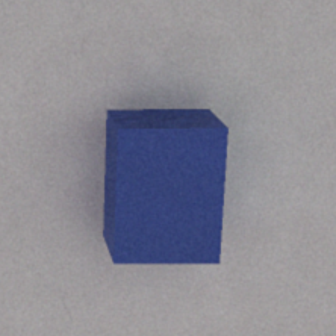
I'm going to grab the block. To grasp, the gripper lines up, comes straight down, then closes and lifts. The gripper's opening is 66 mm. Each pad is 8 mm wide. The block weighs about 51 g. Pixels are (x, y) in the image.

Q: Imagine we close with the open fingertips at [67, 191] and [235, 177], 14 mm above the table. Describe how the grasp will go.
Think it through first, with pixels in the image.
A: Way in: clear.
The fingers overlap it by 11 mm from their tips.
Width at the pads: 40 mm
Once gripped, the pads press on it head-on.
Weight: about 51 g
Center of mass: [162, 185], 1 mm horizontally from the middle of where it's gripped
The pads can hold that.
Answer: It's held firmly, and lifts cleanly.
